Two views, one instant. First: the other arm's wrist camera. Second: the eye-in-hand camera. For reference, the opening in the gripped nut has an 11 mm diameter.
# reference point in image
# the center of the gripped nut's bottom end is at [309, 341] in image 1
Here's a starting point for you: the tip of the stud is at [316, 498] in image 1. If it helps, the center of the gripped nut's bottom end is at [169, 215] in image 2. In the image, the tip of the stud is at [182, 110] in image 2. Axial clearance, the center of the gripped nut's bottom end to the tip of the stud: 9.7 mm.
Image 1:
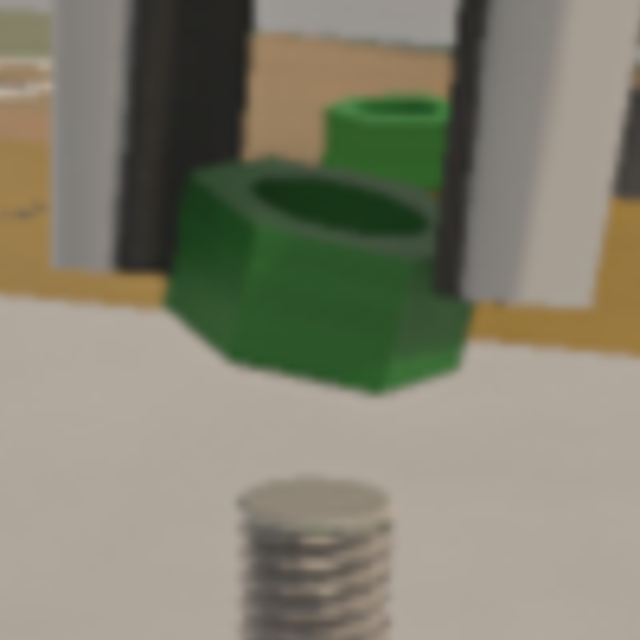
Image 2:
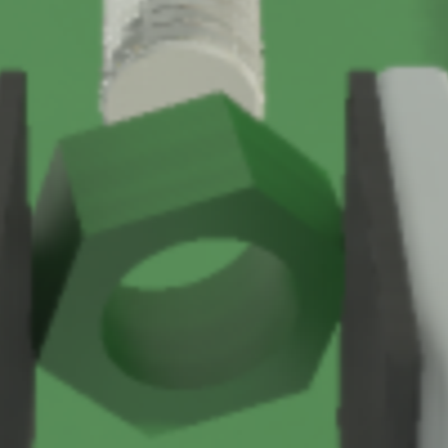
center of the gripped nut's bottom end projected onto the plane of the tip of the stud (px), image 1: [305, 497]
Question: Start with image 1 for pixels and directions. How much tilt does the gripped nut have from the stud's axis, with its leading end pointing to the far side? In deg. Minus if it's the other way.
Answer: 3.2
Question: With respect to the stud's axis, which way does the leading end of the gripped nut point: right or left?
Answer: left
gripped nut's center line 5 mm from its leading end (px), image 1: [327, 262]
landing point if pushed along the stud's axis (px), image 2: [170, 110]
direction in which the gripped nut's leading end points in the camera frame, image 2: [-0.20, -0.63, 0.75]
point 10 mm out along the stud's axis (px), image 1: [320, 337]
